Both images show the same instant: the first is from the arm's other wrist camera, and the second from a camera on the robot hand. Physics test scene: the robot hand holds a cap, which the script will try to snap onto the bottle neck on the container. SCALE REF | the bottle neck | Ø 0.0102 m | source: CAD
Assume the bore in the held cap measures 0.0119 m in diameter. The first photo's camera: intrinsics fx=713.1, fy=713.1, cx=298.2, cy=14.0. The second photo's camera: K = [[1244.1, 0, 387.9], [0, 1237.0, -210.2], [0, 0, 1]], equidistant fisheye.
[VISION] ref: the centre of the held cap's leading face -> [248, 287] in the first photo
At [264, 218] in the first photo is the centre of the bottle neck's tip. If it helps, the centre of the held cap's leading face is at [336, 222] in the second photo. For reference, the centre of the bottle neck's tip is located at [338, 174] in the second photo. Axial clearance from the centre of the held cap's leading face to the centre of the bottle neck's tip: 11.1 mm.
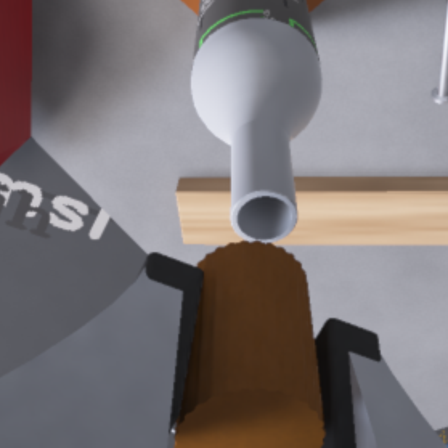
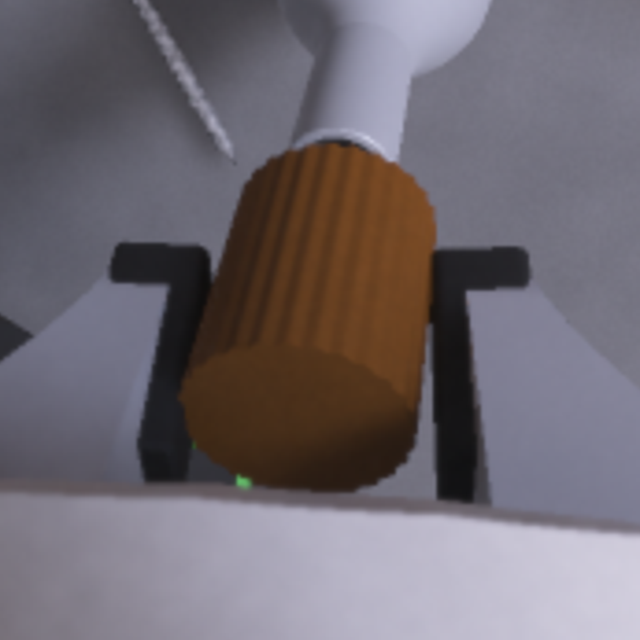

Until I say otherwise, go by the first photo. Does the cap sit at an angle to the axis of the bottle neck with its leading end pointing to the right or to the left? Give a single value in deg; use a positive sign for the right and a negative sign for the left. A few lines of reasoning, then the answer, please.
Leading end at [248, 287]
20 mm back along its center line: [250, 420]
If it were straight, that would be at [251, 421]
The difference has a component of 1.0 px to the left
At about 8.9 px/mm, that's 1.0 / 8.9 = 0.1 mm
Its back end leans asin(0.1 / 20) = 0° that way
So: 0

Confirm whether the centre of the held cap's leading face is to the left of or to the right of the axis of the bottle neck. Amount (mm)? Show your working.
Leading end at [248, 287], bottle neck at [264, 218]
Gap along the axis ≈ 11.1 mm
Pushed straight on, it lands at [247, 232]
Its miss has a component of 17.8 px to the left
Scale that way ≈ 6.6 px/mm
Offset = 17.8 / 6.6 = 2.7 mm
So: 2.7 mm left

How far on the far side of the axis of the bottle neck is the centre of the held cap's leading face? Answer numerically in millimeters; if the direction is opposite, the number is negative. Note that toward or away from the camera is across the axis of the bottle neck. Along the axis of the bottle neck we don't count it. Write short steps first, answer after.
The first photo: leading end at [248, 287], bottle neck at [264, 218]
The second photo: leading end at [336, 222], bottle neck at [338, 174]
Let g be the gap along the axis, d the offset away from the first photo's camera, and s the offset to the right in the first photo
s ≈ -2.7 mm
In the first photo it looks 9.0 mm out along the axis: 0.65 g + 0.76 d + 0.01 s = 9.0
In the second photo it looks 4.0 mm out along the axis: 0.61 g - 0.63 d + 0.47 s = 4.0
Solving: g = 11.1 mm, d = 2.4 mm
So: 2.4

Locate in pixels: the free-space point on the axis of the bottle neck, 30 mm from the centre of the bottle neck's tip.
[274, 396]

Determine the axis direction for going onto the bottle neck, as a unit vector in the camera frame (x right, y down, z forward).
[-0.08, -0.41, 0.91]

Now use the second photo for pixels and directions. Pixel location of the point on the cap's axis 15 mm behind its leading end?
[311, 349]

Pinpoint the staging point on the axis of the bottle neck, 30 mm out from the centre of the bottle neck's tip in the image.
[283, 414]

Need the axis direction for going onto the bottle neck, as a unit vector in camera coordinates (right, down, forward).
[0.10, -0.33, 0.94]

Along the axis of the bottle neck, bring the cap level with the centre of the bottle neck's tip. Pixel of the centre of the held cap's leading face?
[353, 146]

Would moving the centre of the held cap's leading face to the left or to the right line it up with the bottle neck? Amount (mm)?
0.7 mm left

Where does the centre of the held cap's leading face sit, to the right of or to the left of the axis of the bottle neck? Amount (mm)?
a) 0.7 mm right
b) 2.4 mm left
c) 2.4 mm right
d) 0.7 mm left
a
